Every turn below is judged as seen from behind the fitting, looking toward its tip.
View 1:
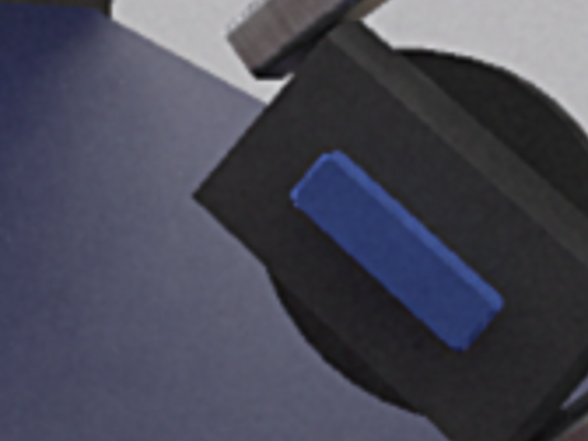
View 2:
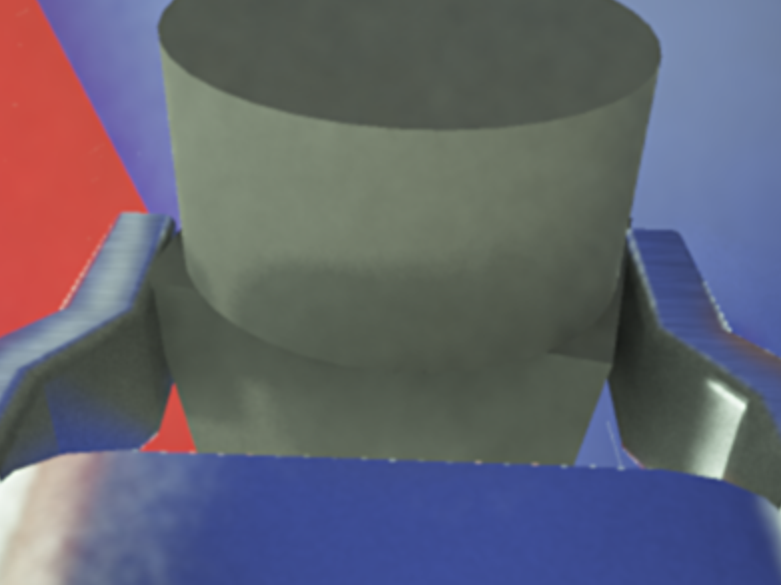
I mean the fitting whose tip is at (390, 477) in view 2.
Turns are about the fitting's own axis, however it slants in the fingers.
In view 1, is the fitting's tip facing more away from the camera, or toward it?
toward
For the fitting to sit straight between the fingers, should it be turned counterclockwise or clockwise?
counterclockwise
